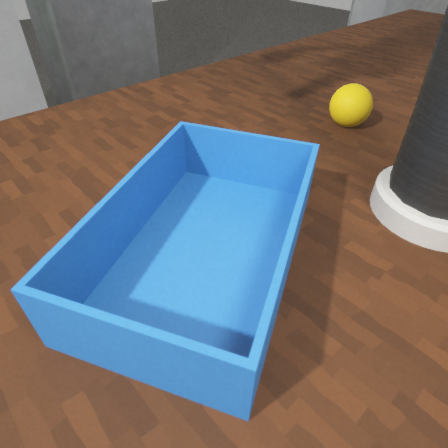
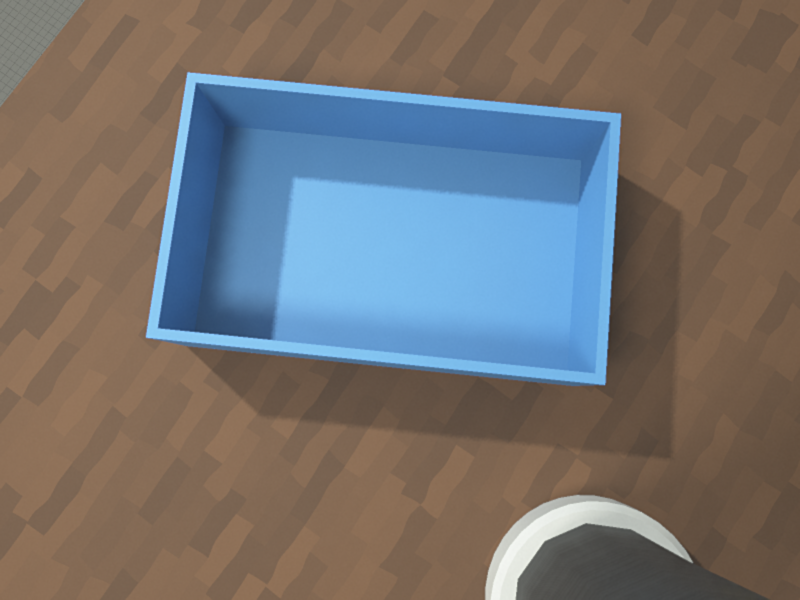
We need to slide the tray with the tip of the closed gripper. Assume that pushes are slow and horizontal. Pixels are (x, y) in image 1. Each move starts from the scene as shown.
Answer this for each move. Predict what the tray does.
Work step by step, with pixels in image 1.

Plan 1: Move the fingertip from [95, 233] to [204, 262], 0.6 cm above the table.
Center of mass: [205, 237]
Looking along the push, its line passes 1.2 cm right of the center of mass.
Pushing on the right turns it counterclockwise.
Answer: It slides, and turns counterclockwise by about 10° (seen from above).

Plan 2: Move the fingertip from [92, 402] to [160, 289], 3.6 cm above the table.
Center of mass: [205, 237]
Looking along the push, its line passes 0.1 cm right of the center of mass.
That leaves almost no lever to turn it.
Answer: It slides along with almost no turn.
